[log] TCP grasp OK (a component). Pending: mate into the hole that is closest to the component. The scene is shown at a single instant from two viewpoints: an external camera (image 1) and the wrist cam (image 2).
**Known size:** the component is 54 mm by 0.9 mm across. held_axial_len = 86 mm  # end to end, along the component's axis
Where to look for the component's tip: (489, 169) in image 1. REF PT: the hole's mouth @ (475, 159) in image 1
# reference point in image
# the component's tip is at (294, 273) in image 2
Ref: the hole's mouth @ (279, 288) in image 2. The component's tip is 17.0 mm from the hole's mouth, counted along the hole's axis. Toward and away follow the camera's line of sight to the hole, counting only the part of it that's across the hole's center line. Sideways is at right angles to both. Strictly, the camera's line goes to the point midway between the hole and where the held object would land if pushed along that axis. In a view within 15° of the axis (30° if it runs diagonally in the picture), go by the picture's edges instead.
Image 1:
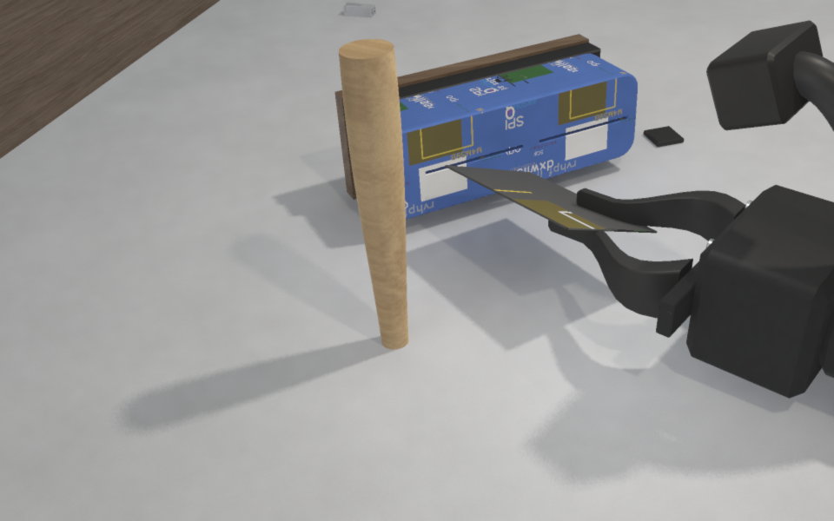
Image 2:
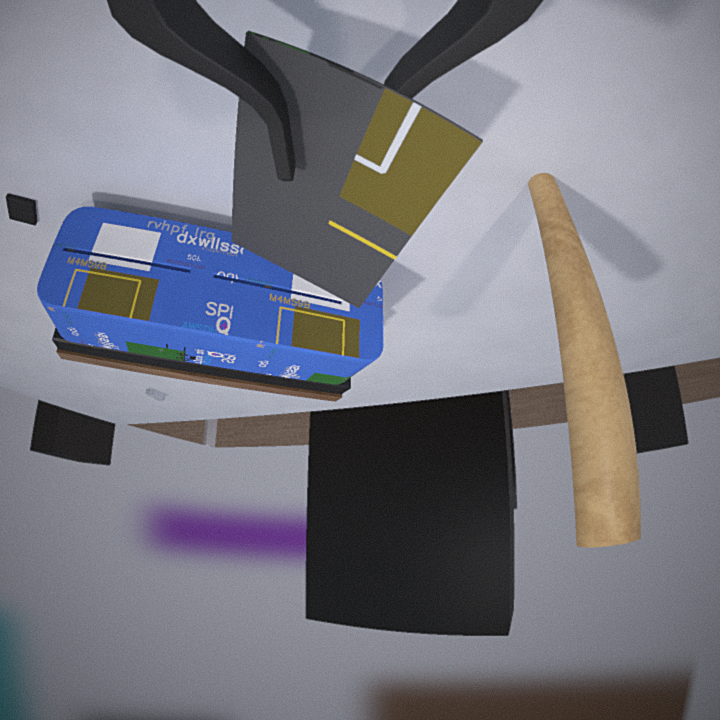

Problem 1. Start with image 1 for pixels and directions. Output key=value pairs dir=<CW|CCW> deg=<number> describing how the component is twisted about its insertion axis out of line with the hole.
dir=CW deg=22
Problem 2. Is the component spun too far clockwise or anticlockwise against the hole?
clockwise
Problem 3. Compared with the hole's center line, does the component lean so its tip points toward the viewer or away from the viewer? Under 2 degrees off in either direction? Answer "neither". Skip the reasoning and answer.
toward
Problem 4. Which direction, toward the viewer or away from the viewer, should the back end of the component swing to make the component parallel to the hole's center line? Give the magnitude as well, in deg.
toward, 3 degrees
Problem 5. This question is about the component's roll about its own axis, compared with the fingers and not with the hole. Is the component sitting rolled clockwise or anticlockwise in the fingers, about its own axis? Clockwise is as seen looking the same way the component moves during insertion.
clockwise
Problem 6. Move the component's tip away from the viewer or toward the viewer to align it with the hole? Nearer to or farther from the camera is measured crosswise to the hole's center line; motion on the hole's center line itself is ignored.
away
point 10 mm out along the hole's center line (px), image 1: (484, 167)
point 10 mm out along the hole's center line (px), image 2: (286, 276)
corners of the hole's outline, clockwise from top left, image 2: (216, 274), (340, 300), (340, 303), (215, 277)
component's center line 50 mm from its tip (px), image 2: (322, 185)
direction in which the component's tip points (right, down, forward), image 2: [-0.28, 0.28, 0.92]
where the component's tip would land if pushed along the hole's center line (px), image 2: (282, 294)
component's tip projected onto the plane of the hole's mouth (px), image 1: (472, 155)
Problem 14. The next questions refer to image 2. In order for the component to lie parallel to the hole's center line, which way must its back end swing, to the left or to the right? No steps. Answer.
right
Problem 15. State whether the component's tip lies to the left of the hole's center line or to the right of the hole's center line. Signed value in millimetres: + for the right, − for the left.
2.1
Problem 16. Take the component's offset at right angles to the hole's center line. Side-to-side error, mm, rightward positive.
2.1 mm
